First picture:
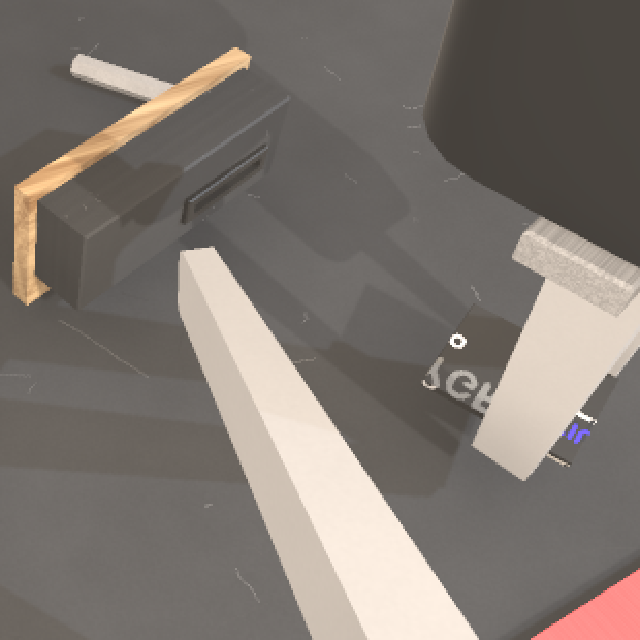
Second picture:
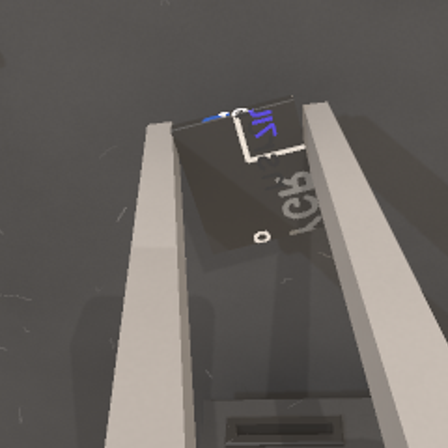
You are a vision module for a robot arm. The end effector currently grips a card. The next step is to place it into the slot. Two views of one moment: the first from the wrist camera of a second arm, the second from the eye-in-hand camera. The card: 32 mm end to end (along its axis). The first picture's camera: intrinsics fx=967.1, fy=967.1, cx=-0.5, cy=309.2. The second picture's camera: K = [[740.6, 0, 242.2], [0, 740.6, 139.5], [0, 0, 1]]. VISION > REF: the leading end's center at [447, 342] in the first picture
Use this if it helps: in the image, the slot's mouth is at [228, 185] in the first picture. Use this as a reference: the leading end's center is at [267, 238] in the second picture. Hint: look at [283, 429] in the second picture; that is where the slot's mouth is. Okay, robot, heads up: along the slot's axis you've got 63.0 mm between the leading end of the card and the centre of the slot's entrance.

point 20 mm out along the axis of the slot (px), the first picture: [292, 229]
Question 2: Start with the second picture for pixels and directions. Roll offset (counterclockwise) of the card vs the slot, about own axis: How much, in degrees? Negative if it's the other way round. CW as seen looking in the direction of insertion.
8
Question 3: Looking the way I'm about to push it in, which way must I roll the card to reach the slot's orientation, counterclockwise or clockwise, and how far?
Clockwise, 8°.
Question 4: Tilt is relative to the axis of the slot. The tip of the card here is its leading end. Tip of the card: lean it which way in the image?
Left
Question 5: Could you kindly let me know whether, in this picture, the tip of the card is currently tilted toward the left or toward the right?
The tip is tilted toward the right.
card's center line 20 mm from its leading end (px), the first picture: [537, 391]
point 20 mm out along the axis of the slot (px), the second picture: [279, 378]
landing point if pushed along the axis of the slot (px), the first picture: [227, 191]
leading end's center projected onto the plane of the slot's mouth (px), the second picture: [282, 421]
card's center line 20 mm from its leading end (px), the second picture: [246, 163]
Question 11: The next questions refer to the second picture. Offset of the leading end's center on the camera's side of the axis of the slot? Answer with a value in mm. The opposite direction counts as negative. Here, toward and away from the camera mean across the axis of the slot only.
-2.2
